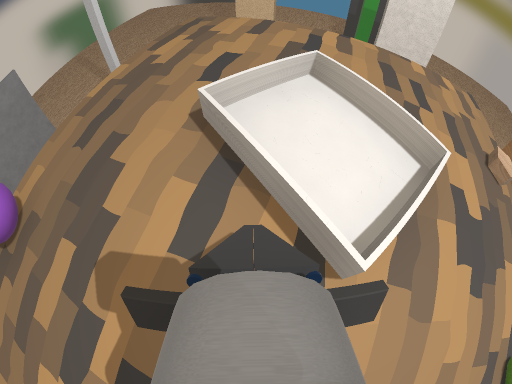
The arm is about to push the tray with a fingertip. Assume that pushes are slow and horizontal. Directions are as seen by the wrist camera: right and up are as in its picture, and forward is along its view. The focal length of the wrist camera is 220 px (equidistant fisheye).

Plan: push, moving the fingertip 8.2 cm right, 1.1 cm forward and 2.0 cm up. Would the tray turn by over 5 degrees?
Yes
